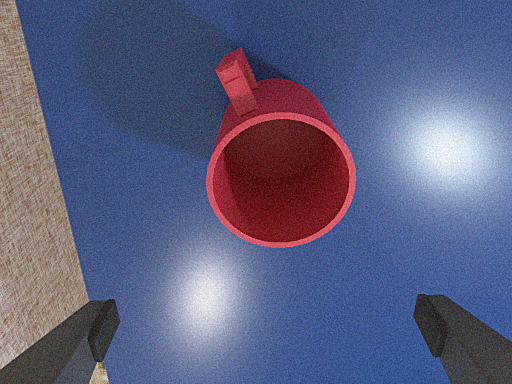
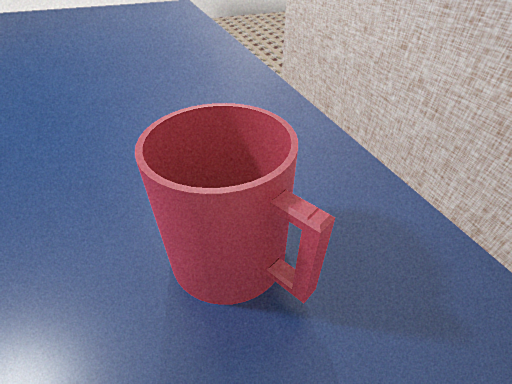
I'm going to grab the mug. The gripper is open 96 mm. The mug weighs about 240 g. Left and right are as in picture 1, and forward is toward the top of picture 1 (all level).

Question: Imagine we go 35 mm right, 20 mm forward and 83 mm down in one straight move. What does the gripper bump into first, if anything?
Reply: Nothing
